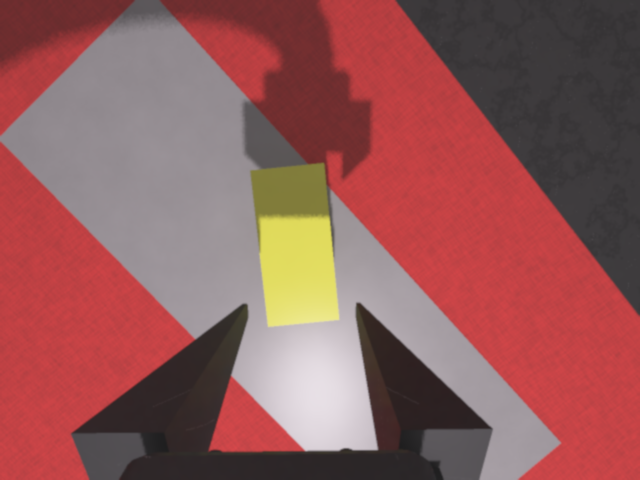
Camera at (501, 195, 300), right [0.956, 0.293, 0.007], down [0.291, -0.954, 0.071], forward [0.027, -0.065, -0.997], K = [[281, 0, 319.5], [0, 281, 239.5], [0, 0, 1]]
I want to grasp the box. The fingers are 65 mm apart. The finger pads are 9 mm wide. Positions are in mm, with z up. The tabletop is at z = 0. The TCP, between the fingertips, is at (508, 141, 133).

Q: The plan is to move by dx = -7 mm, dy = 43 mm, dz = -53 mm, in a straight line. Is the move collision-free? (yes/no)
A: no

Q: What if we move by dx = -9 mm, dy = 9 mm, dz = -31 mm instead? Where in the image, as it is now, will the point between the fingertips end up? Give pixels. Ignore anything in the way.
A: (295, 280)

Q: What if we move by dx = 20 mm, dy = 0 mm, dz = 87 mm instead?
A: (348, 420)
